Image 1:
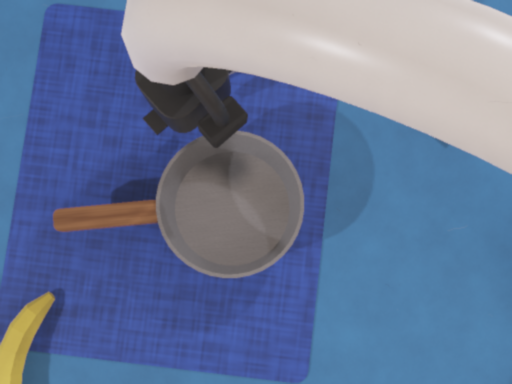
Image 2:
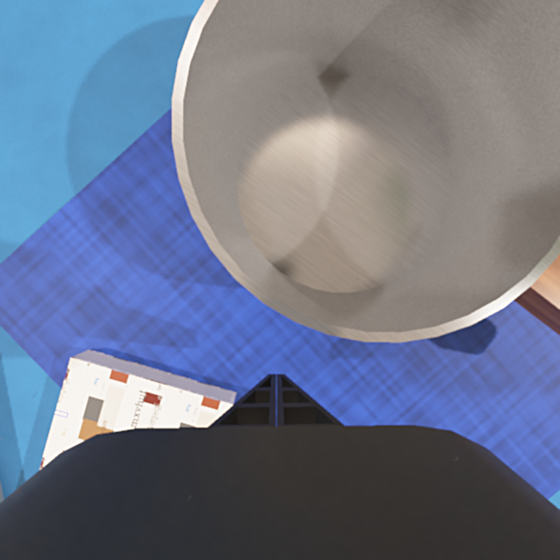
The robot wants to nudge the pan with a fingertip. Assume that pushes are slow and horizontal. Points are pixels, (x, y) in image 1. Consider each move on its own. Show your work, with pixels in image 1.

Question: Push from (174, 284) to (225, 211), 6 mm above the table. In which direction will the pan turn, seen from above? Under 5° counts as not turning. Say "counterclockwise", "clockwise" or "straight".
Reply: Center of mass: (225, 207)
Looking along the push, its line passes 2 mm right of the center of mass.
That leaves almost no lever to turn it.
Answer: straight

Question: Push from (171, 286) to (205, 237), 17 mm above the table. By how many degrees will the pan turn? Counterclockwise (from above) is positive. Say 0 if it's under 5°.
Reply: Center of mass: (225, 207)
The line of the push goes through the center of mass.
That leaves almost no lever to turn it.
Answer: 0

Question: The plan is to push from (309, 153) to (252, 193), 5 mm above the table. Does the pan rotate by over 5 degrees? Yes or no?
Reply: Center of mass: (225, 207)
Looking along the push, its line passes 3 mm left of the center of mass.
That leaves almost no lever to turn it.
Answer: No
